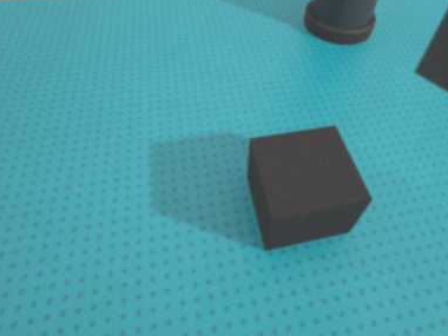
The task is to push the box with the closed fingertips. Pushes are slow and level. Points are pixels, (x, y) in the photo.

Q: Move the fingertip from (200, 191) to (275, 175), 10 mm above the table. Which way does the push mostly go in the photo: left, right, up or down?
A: right

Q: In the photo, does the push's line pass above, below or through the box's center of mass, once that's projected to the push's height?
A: Above it

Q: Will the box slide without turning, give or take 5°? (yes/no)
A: no
